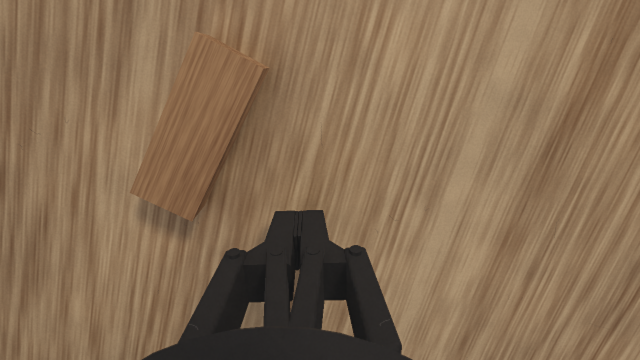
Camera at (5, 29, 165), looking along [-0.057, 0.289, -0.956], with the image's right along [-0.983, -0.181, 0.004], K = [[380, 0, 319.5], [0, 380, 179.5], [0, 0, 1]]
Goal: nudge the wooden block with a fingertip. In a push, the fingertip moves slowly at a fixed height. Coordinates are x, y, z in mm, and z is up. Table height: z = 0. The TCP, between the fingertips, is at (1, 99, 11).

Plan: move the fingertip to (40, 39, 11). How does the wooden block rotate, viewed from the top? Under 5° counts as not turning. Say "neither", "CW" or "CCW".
CCW
